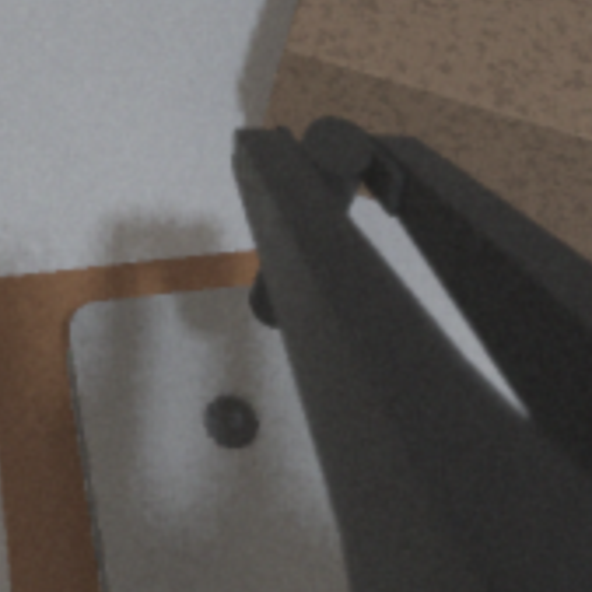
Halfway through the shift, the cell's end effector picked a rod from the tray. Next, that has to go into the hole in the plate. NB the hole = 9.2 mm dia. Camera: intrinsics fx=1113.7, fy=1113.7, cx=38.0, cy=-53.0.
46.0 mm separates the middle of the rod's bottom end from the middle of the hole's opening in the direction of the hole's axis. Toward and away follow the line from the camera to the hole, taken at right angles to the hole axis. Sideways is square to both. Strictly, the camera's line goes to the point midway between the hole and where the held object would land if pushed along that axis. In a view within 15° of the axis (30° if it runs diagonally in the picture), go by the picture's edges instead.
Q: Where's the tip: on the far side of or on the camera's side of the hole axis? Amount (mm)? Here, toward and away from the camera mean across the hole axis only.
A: Camera's side, 2.5 mm
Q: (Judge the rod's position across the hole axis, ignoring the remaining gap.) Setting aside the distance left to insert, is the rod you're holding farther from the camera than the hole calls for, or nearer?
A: Nearer
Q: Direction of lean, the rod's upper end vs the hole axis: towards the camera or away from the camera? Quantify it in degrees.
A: 0°
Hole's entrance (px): (232, 419)
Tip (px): (277, 303)
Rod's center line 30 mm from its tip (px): (323, 183)
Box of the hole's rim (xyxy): [204, 392, 259, 447]
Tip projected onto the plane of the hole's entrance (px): (227, 433)
